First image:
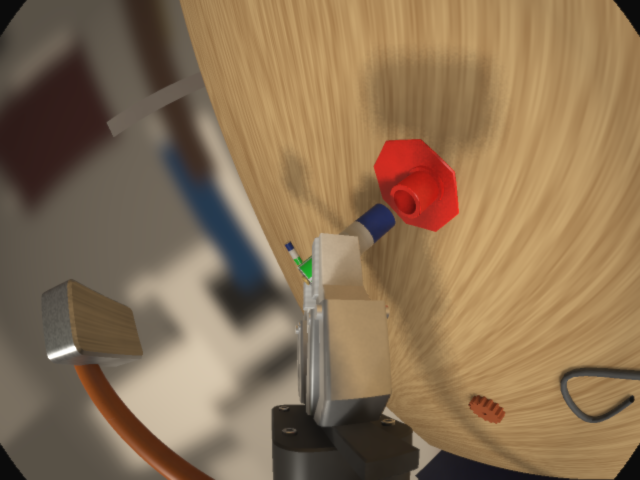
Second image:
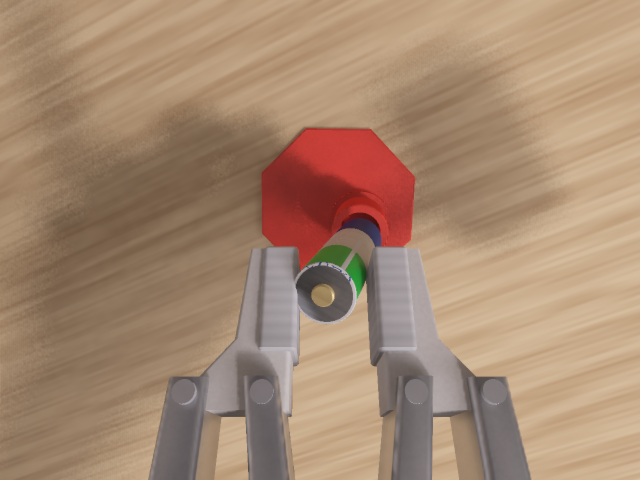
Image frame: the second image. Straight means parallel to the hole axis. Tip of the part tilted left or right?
Right

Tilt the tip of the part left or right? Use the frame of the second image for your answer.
Left

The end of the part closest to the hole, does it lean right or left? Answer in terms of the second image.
It leans right.

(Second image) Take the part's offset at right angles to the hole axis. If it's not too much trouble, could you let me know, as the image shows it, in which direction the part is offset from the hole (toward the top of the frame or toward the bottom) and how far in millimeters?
Toward the top of the frame, 1.2 mm

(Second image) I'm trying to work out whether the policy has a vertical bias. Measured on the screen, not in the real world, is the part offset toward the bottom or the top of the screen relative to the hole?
Top

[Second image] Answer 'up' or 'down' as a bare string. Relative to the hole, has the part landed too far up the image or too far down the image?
up
